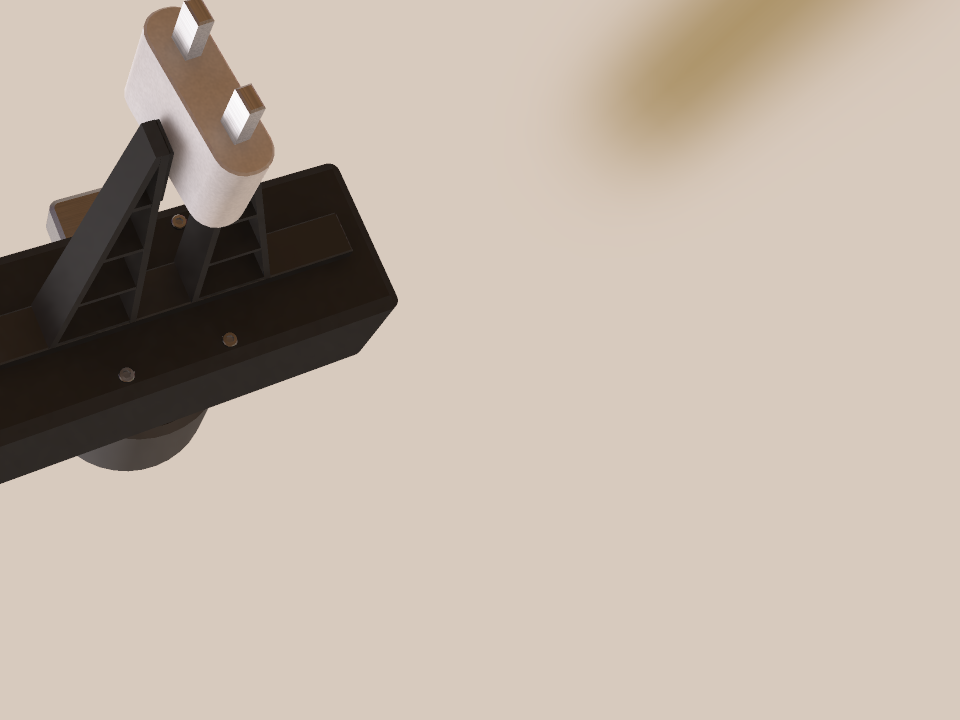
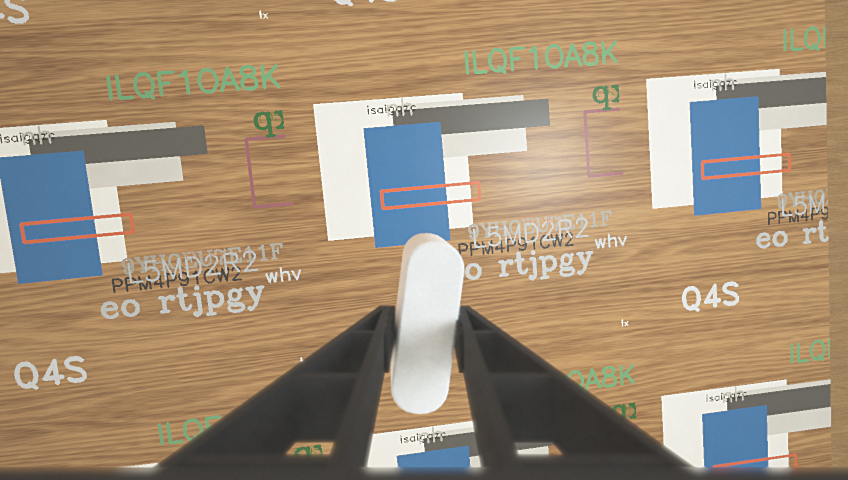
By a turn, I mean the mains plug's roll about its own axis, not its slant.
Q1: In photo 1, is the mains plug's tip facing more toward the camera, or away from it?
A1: Toward
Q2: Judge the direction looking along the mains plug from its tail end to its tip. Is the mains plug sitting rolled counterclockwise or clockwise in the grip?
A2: Clockwise
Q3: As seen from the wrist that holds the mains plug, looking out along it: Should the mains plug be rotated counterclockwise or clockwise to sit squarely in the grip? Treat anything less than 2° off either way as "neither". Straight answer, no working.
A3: Counterclockwise
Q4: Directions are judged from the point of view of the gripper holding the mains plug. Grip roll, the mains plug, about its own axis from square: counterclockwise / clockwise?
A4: Clockwise
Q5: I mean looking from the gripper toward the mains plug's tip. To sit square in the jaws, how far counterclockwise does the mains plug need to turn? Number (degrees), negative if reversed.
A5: 7
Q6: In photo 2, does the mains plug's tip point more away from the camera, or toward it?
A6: Away
